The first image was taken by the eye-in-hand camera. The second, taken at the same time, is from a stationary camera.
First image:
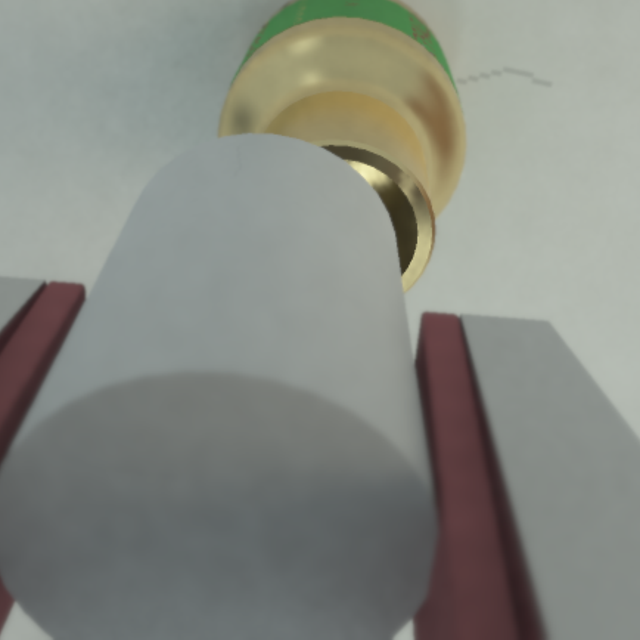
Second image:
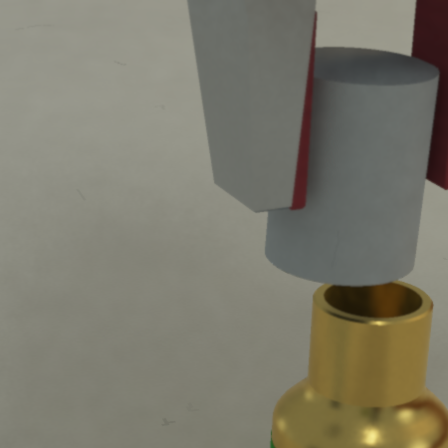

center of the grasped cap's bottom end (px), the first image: x=262, y=258
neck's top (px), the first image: x=335, y=235
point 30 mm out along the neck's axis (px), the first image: x=316, y=499
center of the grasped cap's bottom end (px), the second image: x=338, y=258
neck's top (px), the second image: x=373, y=298
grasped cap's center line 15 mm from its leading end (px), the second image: x=349, y=157
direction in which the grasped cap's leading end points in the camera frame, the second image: [-0.05, 0.91, 0.42]
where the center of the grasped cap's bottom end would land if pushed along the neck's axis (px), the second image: x=335, y=301
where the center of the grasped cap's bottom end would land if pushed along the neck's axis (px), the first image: x=270, y=220
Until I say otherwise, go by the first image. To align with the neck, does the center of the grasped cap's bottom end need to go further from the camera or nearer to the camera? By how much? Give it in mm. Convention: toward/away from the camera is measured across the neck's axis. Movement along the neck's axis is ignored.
0.5 mm further
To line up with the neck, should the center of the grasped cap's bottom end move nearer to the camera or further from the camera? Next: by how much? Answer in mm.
0.5 mm further
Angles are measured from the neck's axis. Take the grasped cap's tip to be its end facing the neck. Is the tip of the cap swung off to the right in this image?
No.
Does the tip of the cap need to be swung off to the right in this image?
Yes.
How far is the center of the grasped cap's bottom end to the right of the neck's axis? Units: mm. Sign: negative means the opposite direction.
-5.7
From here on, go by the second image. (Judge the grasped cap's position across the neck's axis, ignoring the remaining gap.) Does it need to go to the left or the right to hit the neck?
right
